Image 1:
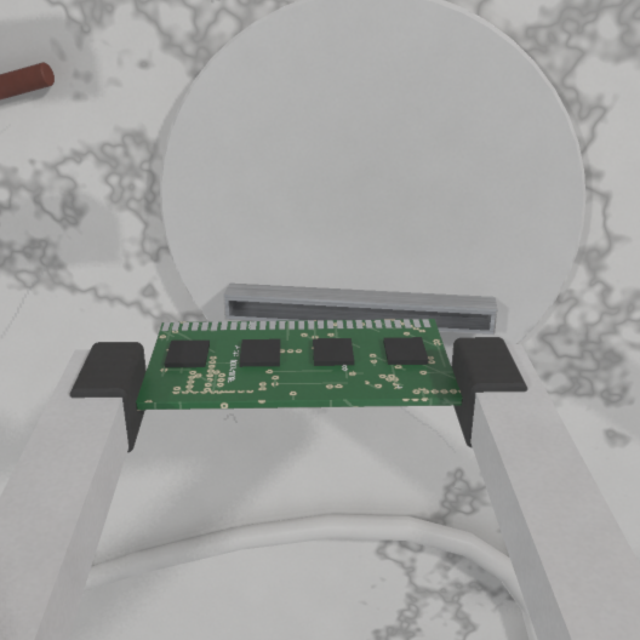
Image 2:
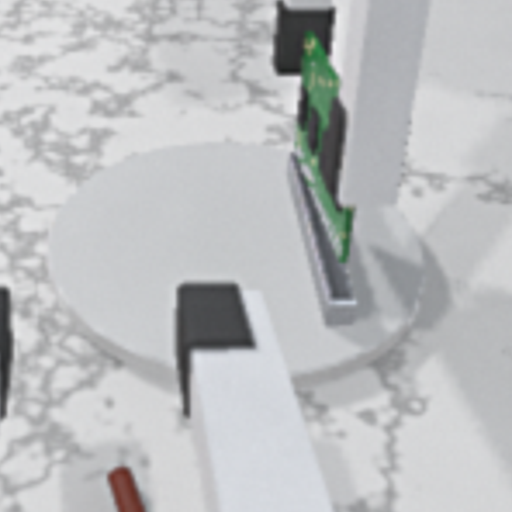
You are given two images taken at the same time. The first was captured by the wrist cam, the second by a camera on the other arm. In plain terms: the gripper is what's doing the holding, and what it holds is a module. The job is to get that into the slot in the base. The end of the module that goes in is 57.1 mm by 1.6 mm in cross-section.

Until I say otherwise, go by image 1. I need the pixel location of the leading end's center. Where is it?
(298, 323)
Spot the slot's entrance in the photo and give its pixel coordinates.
(357, 315)
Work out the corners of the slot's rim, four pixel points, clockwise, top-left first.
(228, 300), (491, 314), (489, 330), (229, 315)
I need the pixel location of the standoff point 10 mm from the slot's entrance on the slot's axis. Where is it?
(353, 335)
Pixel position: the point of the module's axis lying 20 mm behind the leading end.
(299, 372)
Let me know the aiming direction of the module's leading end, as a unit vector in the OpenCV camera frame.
[-0.02, -0.45, 0.89]
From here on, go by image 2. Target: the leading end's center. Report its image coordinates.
(317, 200)
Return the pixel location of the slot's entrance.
(319, 219)
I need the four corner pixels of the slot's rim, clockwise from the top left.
(294, 154), (308, 154), (351, 299), (333, 299)
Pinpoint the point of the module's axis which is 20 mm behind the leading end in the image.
(327, 119)
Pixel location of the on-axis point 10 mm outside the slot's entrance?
(325, 186)
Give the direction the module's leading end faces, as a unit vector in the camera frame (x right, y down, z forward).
[0.00, 0.87, 0.50]
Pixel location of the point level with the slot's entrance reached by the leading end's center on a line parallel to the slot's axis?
(310, 248)
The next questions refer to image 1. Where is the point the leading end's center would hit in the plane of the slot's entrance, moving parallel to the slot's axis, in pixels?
(307, 295)
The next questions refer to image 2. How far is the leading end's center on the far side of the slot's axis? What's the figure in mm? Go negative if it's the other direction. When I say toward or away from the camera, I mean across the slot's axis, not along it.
-12
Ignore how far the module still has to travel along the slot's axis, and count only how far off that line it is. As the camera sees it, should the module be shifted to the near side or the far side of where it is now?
the far side
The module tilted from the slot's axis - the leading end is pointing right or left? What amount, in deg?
1.7° right
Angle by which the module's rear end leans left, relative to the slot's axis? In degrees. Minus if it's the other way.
1.7
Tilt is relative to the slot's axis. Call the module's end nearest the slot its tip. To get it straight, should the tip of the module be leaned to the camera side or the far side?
Lean it 8.6° to the far side.
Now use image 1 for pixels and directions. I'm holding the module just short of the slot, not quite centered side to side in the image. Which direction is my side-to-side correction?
Rightward.
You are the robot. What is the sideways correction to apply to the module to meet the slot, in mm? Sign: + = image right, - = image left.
+12 mm
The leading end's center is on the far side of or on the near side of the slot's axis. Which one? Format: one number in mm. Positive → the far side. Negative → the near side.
-2
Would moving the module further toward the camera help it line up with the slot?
No
